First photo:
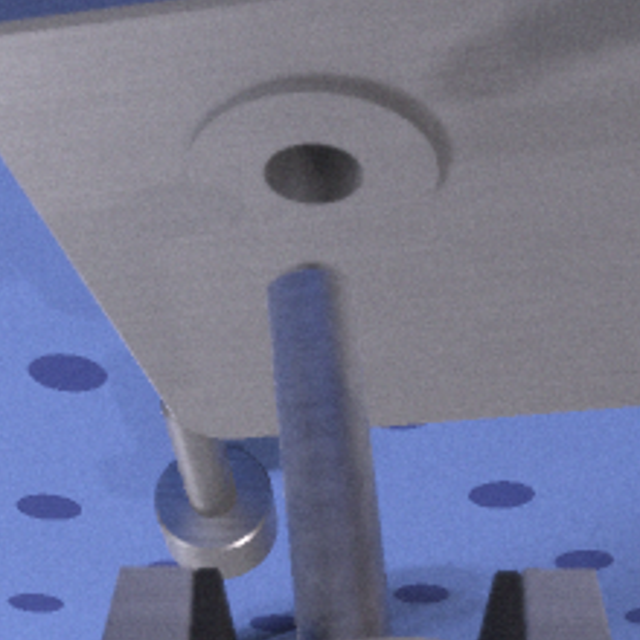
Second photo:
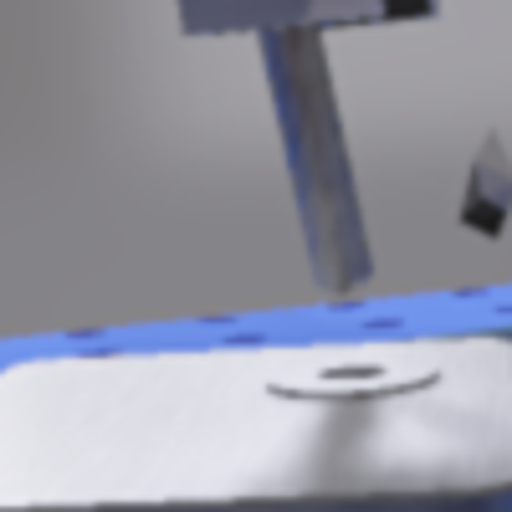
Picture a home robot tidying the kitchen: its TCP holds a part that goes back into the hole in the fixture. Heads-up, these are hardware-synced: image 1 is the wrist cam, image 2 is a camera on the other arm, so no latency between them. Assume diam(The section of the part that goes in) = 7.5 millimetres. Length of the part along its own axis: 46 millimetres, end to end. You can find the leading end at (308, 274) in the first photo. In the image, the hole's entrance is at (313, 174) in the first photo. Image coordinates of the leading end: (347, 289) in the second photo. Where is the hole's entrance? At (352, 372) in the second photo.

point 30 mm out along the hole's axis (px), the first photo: (305, 482)
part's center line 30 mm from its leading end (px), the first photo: (343, 620)
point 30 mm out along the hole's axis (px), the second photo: (337, 125)
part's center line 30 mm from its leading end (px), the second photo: (290, 39)
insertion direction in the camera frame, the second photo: [0.07, 0.94, 0.34]
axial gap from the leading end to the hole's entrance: 0.0105 m
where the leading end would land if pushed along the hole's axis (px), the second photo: (352, 372)
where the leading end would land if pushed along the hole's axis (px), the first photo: (311, 174)
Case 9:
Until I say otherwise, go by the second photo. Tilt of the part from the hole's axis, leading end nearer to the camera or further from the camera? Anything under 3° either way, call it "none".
further
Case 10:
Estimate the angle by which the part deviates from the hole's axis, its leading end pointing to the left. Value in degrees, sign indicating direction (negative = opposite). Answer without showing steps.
-9
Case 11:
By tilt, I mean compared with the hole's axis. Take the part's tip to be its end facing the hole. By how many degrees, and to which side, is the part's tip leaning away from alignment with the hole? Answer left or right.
9 degrees, right
